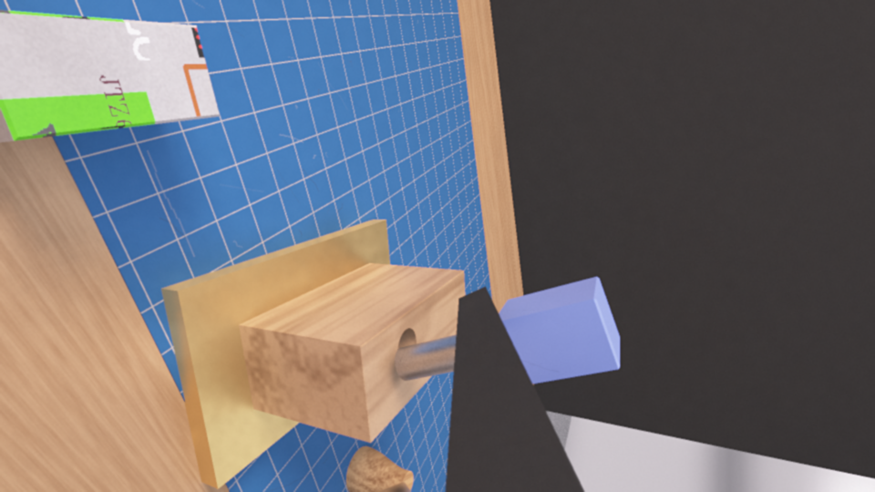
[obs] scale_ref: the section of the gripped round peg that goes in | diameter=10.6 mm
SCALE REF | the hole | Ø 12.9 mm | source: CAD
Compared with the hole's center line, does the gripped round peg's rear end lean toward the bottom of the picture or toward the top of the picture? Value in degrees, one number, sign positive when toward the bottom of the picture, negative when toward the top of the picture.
-18.7
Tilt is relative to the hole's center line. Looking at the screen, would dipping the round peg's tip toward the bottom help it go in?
No
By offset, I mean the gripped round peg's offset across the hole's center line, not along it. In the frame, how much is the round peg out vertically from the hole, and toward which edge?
5 mm, toward the bottom edge
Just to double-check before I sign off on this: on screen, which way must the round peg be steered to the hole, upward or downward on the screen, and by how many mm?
Upward, 5 mm
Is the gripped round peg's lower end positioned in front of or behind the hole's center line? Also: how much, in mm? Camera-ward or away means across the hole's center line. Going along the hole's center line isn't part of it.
5 mm in front
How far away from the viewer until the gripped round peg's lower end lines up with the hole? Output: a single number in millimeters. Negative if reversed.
5
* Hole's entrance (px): (407, 347)
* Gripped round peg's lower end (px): (404, 363)
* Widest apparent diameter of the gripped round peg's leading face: 34 px
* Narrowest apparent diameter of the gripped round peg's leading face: 18 px
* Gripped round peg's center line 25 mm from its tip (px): (473, 348)
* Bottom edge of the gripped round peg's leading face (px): (405, 380)
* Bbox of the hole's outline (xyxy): [397, 328, 416, 366]
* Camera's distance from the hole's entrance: 15.6 cm
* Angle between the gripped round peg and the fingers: 70.3°
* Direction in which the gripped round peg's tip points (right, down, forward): [-0.86, 0.29, 0.42]
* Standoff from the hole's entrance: 3 mm
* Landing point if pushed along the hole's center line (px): (396, 362)
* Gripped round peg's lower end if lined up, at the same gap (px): (414, 348)
